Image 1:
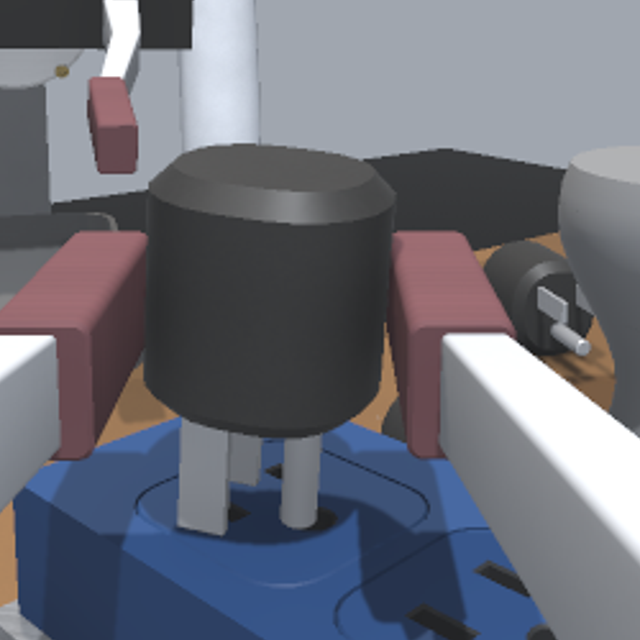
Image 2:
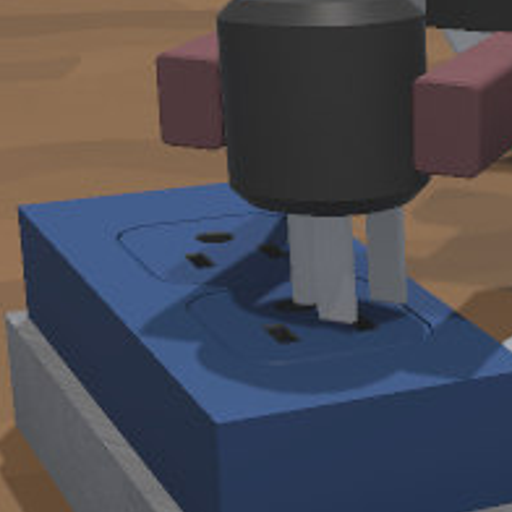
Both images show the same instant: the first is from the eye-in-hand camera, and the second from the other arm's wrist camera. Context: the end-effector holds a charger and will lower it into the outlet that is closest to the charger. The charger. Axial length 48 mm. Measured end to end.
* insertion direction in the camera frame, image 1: [0.00, 0.99, 0.17]
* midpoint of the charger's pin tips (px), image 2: x=337, y=307
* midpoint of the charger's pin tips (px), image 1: x=256, y=512

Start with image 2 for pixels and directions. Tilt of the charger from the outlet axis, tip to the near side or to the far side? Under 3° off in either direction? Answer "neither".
near side

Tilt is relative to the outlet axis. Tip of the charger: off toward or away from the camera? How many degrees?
Toward, 5°

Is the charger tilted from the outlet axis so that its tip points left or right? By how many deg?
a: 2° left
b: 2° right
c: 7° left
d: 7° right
b

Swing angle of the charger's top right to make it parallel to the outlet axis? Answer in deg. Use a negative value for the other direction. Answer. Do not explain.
2
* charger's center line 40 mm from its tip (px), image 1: x=271, y=226
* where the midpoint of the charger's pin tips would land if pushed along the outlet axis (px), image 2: x=337, y=311

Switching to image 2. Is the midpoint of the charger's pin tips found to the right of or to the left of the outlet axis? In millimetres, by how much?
right, 5 mm

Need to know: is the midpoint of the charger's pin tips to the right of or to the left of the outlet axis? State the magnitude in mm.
right, 5 mm
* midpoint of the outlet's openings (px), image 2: x=308, y=317

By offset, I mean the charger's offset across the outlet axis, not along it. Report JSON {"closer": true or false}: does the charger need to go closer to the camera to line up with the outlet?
{"closer": true}

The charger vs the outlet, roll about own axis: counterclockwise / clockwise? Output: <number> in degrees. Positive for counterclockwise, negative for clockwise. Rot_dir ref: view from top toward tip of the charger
29

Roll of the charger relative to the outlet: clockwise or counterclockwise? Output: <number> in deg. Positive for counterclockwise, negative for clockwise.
29
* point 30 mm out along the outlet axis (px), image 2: x=302, y=127
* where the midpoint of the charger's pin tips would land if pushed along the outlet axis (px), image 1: x=256, y=517
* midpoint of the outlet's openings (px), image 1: x=282, y=503
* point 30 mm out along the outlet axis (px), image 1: x=280, y=293
